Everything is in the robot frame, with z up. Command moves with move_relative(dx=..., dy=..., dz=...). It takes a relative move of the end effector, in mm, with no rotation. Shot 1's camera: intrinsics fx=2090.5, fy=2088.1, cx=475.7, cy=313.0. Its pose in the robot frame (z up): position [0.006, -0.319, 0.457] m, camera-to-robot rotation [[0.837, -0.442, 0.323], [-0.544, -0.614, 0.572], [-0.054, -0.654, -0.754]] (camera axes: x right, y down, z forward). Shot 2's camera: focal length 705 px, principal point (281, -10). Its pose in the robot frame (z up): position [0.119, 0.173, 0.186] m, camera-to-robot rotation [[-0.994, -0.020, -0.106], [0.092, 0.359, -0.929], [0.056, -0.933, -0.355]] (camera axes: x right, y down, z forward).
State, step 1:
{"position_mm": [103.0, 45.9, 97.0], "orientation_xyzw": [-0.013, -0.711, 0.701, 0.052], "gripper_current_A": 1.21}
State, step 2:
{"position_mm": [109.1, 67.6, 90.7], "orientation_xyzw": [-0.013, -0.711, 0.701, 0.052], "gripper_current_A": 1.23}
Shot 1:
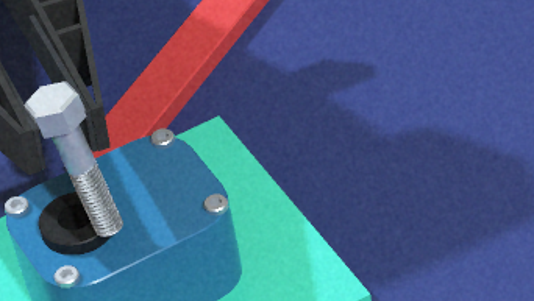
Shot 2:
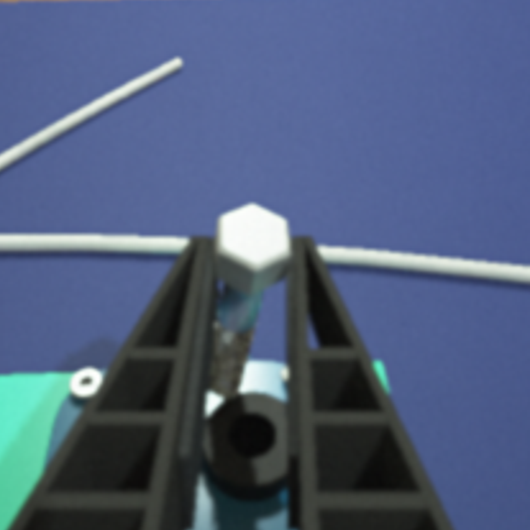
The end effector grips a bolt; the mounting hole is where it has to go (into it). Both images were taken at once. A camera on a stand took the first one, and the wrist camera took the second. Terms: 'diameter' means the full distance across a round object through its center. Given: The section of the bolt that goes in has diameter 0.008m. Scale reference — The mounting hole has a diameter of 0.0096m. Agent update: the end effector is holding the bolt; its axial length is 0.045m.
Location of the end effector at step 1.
[103.0, 45.9, 97.0]

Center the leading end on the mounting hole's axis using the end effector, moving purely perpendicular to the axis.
move_relative(dx=-5.4, dy=10.7, dz=0.0)
